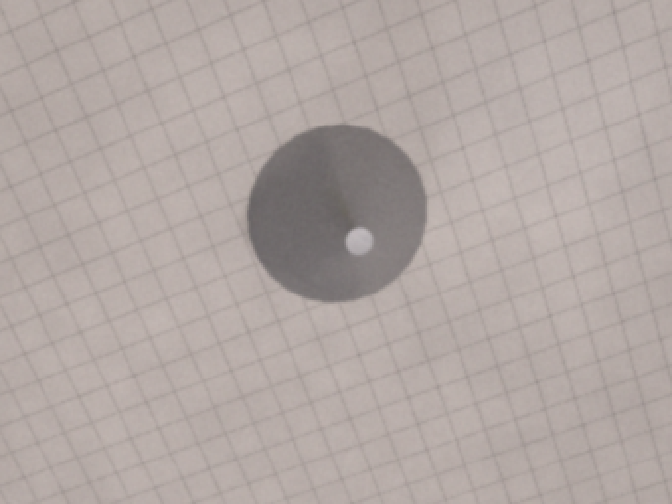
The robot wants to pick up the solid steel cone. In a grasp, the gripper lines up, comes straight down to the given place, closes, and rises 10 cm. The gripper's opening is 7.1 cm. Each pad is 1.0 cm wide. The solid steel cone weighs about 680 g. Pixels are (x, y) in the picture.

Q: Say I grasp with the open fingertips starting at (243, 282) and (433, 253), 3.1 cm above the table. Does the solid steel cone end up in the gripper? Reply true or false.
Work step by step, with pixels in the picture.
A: Way in: clear.
The fingers overlap it by 1.6 cm from their tips.
They meet a corner or a slope.
That's too steep for friction to hold.
Answer: false
